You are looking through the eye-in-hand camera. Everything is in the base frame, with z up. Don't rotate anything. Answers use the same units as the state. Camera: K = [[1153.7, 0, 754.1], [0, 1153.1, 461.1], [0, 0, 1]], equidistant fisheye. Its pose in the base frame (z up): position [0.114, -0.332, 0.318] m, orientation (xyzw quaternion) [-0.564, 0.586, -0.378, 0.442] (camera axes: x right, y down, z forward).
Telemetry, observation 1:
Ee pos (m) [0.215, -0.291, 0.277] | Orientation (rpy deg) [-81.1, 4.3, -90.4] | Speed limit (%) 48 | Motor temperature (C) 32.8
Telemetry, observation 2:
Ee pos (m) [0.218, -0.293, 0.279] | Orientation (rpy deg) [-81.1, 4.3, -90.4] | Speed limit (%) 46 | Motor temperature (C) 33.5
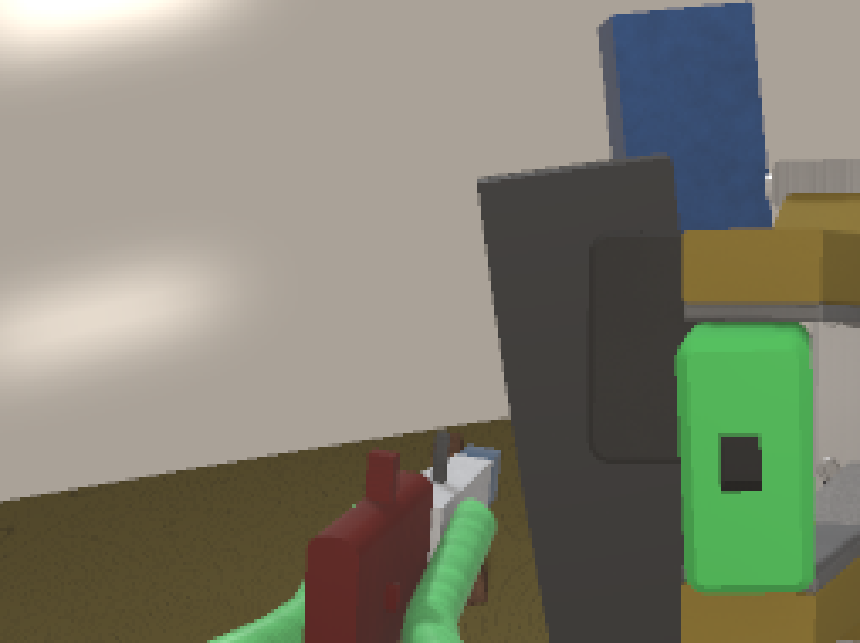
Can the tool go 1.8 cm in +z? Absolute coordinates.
[0.218, -0.293, 0.297]
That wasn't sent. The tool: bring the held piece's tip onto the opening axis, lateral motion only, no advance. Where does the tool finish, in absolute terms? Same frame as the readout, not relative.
[0.218, -0.324, 0.277]
